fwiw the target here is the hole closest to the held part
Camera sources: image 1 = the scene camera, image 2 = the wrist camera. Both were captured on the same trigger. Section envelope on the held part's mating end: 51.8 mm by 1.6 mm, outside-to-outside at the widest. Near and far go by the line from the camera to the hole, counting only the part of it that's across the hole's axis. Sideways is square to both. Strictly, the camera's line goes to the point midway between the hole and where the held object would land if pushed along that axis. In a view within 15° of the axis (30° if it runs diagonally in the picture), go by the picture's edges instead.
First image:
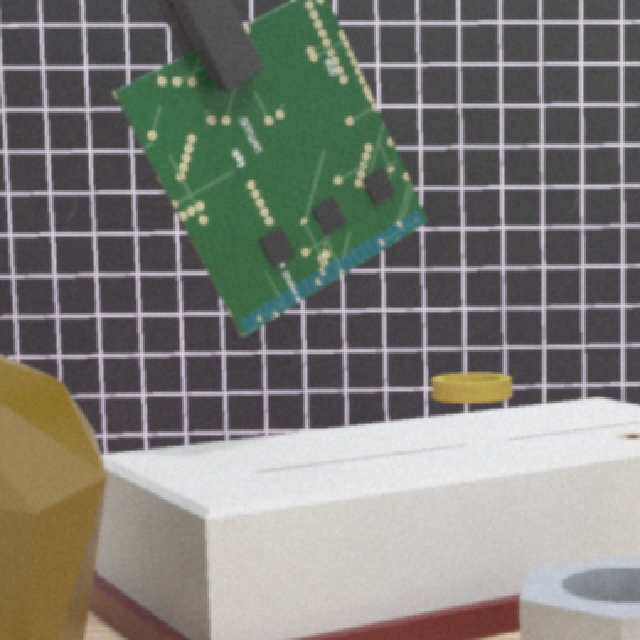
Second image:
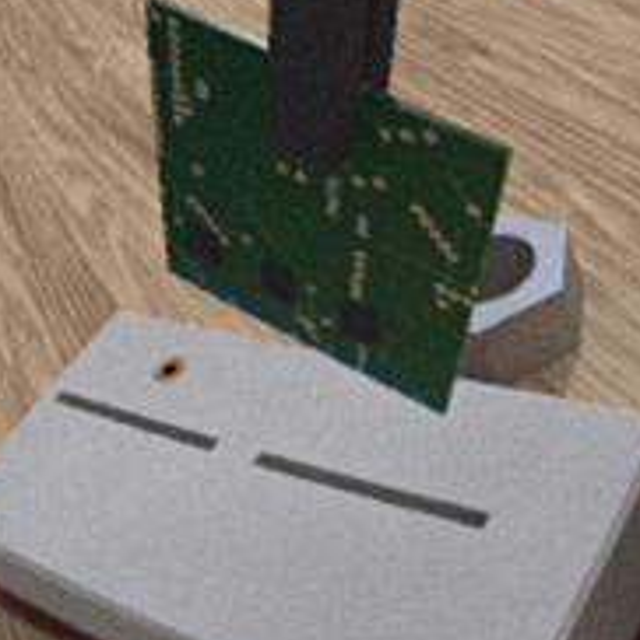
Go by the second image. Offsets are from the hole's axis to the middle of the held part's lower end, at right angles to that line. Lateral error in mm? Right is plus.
3.3 mm
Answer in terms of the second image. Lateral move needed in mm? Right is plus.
-3.3 mm
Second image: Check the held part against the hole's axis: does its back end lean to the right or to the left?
Right
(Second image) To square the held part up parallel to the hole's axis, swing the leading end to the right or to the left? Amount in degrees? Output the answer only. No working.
17 deg right
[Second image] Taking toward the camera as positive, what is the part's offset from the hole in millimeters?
4.3 mm
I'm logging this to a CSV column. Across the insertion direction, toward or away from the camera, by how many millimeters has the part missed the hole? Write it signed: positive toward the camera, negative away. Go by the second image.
4.3
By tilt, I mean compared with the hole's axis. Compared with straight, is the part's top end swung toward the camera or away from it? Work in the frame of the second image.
The top end is swung toward the camera.
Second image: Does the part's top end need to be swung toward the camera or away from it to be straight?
The top end needs to be swung away from the camera.
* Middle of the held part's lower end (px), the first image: x=338, y=277
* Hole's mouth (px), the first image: x=364, y=457
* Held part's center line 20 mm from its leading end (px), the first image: x=299, y=197
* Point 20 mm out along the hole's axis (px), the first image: x=362, y=370
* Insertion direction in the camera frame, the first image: [0.01, 0.99, 0.13]
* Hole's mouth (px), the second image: x=363, y=487
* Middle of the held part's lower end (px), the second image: x=302, y=339
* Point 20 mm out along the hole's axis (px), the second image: x=324, y=419
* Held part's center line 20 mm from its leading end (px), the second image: x=306, y=260
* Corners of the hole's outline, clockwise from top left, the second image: x=260, y=451, x=491, y=513, x=482, y=528, x=251, y=463
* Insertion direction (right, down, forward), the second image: [0.33, 0.76, 0.56]
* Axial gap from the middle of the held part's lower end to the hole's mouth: 41.4 mm
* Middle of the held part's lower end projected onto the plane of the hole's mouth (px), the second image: x=386, y=494
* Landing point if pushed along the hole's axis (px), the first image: x=343, y=460
